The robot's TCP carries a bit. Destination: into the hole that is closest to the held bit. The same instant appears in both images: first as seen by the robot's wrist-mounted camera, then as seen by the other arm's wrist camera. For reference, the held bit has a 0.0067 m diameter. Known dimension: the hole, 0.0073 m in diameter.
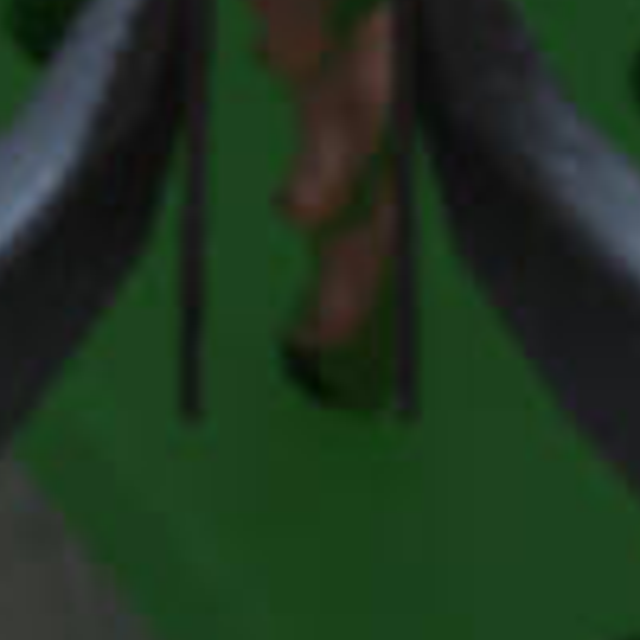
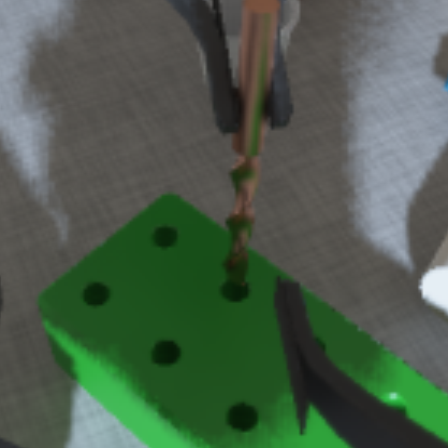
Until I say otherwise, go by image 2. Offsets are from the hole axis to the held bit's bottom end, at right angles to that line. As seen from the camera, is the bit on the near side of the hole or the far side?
far
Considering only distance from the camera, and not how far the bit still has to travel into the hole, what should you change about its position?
Move it closer to the camera
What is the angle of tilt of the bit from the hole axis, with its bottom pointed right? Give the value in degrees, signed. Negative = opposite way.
-2
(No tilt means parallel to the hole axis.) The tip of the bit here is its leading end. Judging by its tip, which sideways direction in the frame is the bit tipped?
Left
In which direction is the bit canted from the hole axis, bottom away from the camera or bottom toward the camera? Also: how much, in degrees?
Away, 1 degree
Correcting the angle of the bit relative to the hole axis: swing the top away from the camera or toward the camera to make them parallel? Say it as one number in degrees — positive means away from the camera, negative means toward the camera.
1
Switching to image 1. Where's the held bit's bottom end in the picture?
(348, 364)
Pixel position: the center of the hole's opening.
(347, 341)
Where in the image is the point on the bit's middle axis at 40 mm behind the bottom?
(320, 45)
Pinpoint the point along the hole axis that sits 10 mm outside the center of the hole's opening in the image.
(348, 275)
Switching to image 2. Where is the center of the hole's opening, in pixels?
(235, 288)
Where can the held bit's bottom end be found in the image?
(233, 275)
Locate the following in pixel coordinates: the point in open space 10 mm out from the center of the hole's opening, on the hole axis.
(236, 265)
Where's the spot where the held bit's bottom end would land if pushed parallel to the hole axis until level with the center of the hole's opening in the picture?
(233, 281)
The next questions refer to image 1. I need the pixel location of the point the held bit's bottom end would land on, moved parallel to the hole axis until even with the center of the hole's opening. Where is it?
(348, 381)
